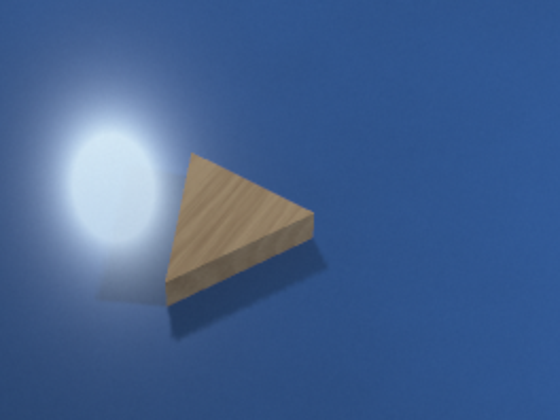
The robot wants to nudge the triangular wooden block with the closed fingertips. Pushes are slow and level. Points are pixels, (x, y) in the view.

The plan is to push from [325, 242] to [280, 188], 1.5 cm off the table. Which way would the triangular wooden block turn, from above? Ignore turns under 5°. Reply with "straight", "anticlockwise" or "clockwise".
anticlockwise
